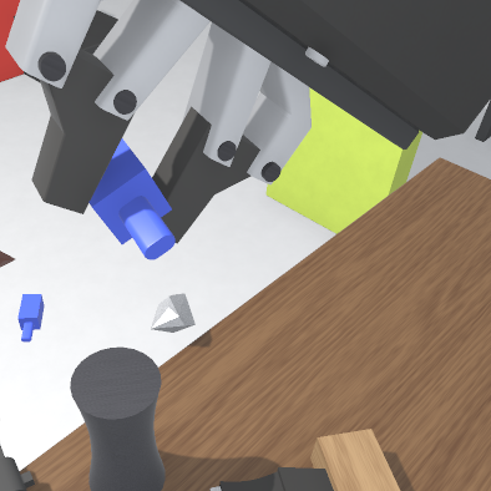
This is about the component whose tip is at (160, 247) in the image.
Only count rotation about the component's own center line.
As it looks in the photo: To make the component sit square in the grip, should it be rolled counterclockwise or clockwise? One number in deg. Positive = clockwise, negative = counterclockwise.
-29.9

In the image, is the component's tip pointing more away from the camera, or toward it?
Toward
